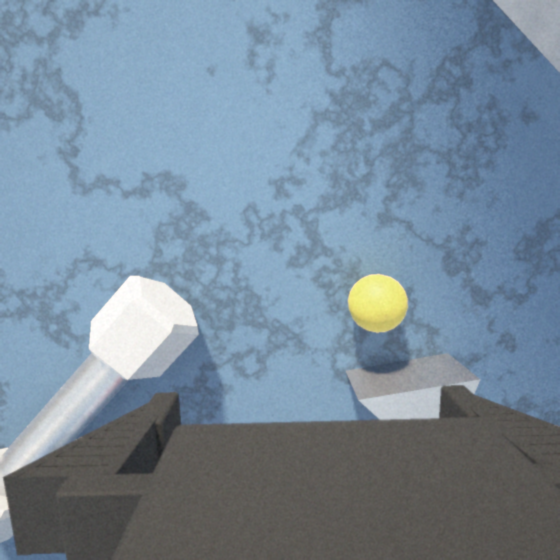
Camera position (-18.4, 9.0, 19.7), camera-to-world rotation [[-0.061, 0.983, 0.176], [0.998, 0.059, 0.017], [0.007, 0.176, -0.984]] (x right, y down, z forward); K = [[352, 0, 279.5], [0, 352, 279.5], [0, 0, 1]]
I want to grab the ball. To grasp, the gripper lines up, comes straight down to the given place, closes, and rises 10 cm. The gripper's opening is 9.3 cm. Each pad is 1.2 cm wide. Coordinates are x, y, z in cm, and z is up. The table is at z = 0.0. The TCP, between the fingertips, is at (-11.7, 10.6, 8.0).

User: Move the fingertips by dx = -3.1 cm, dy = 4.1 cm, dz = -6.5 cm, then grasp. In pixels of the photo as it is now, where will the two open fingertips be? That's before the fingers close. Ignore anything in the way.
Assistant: (292, 295) and (468, 290)

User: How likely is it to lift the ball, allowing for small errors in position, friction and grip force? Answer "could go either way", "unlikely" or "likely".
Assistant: likely
